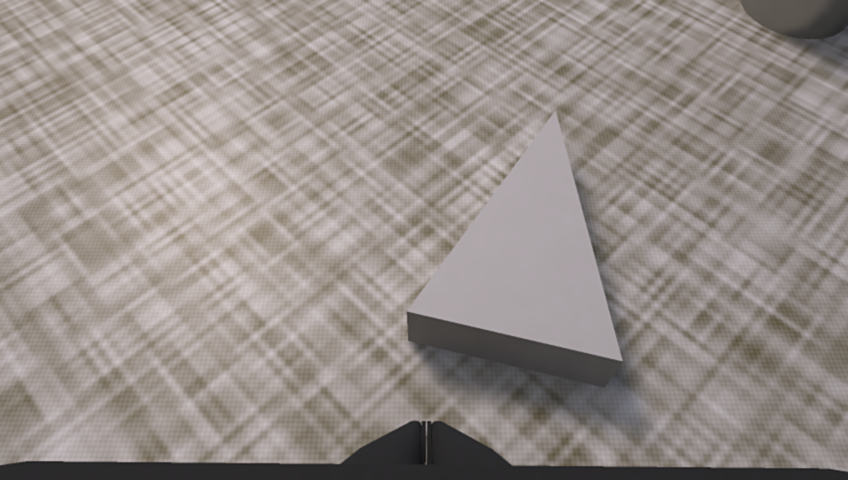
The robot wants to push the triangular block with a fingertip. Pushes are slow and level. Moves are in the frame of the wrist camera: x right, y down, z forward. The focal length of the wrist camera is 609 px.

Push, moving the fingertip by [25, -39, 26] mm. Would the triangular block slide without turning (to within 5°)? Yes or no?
Yes
